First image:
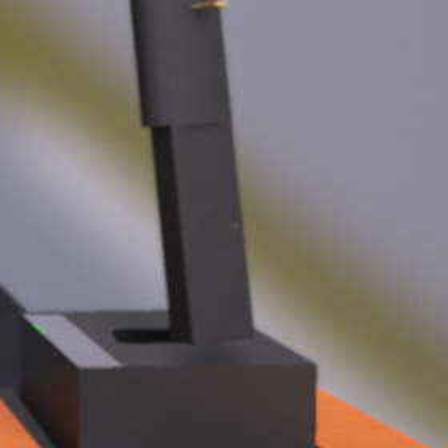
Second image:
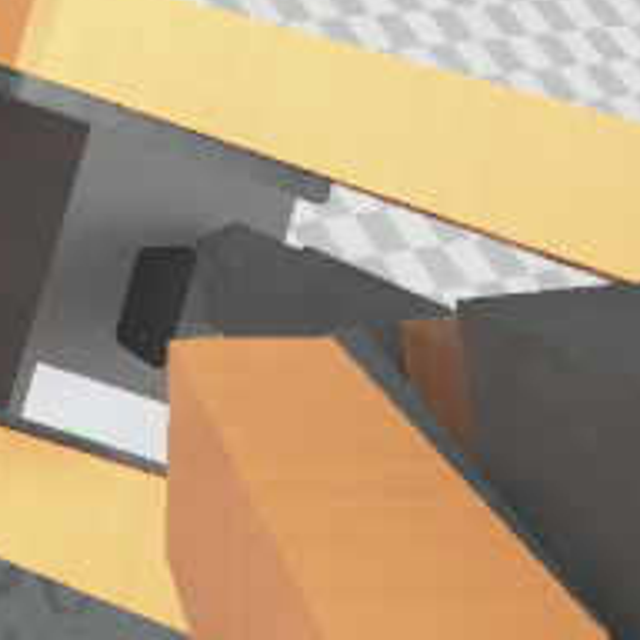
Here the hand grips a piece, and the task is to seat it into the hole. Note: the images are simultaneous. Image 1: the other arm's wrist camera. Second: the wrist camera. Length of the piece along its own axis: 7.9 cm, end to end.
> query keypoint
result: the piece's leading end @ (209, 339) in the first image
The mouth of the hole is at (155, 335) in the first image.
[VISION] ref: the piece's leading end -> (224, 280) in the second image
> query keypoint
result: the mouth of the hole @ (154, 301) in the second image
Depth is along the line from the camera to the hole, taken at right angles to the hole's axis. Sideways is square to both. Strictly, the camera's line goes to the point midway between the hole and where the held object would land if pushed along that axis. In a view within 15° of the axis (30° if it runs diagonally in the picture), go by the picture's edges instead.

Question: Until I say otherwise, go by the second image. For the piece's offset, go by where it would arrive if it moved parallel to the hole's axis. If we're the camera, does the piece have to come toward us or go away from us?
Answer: toward us

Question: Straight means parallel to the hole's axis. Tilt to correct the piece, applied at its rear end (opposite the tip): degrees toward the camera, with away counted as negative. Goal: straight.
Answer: -10°

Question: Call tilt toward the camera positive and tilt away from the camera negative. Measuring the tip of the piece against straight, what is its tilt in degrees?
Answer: -10°

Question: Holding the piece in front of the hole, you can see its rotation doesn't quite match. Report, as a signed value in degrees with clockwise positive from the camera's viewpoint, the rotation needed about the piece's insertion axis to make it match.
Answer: +24 degrees

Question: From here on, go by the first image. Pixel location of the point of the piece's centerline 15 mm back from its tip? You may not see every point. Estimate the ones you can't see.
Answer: (189, 144)

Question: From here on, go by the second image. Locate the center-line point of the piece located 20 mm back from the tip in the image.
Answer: (340, 344)

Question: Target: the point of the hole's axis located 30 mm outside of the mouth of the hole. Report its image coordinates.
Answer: (438, 436)

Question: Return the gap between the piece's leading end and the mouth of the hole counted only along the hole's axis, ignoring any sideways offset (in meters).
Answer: 0.0008 m

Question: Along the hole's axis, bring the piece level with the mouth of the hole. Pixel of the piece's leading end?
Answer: (218, 277)

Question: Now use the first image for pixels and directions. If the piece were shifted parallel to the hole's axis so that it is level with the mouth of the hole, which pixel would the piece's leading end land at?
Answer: (209, 349)

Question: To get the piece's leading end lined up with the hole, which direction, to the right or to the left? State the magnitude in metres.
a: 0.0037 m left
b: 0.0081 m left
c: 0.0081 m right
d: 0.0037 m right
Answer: a

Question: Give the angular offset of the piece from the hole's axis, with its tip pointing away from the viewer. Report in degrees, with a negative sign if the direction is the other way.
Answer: -9
